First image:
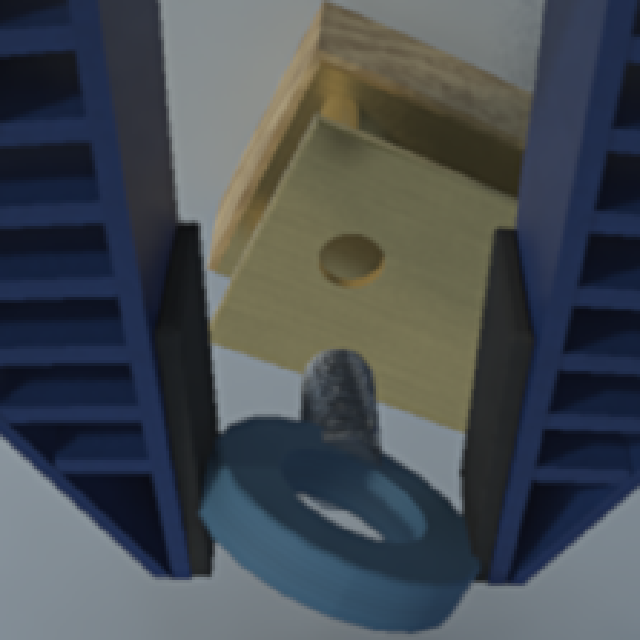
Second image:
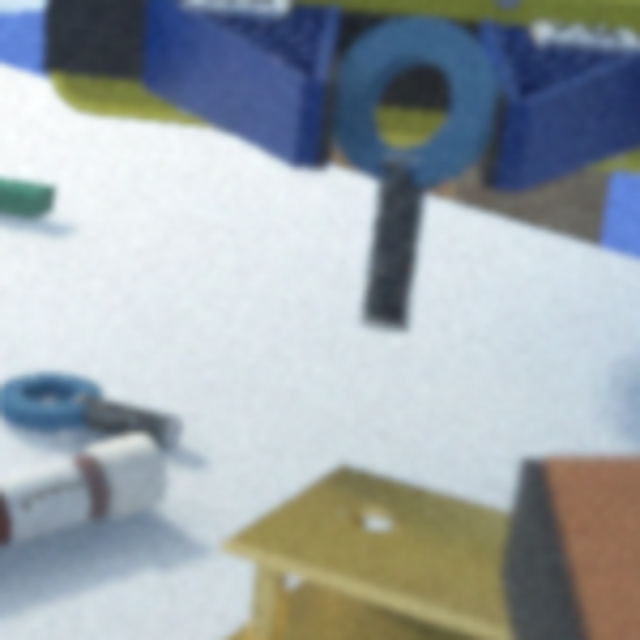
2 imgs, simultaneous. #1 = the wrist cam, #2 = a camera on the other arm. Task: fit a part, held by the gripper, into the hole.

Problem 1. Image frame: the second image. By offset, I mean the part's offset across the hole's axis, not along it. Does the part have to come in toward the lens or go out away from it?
in
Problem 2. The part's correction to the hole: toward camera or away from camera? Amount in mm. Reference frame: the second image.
Toward camera, 2.7 mm.
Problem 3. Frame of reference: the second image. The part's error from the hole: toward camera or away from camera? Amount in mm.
Away from camera, 2.7 mm.
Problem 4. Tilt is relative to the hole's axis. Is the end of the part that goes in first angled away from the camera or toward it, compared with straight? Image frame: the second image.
toward
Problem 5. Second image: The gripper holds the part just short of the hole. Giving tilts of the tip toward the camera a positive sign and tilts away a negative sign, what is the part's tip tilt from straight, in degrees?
+20°
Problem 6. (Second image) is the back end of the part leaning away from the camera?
yes
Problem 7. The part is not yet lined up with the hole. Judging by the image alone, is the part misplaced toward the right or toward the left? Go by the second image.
Toward the left
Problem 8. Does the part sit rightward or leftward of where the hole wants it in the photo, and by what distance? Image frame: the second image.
Leftward, 1.4 mm
